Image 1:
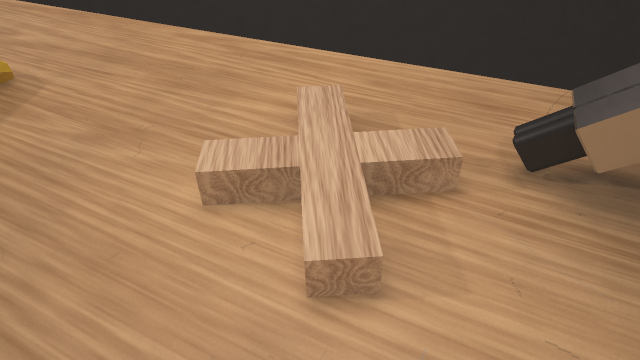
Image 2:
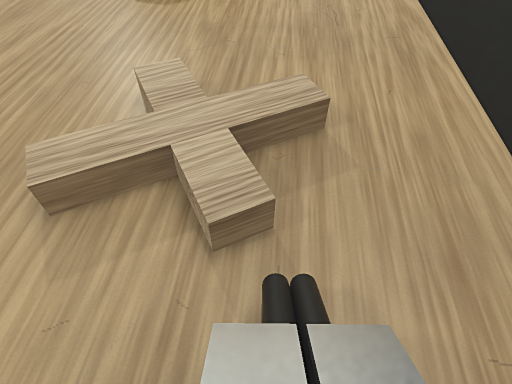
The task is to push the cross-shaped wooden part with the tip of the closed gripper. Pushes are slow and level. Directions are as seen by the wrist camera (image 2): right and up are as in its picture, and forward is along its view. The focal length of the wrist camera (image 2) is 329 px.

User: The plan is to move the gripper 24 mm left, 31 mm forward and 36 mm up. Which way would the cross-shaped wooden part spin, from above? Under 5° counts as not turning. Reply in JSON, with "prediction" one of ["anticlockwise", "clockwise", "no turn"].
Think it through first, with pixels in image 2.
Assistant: The push goes from (288, 301) to (218, 183).
In image 2, it goes mostly up.
The center of mass is at (192, 135).
The push's line passes through the center of mass.
Pushing up, through the center of mass, slides it with almost no turn.
Answer: {"prediction": "no turn"}
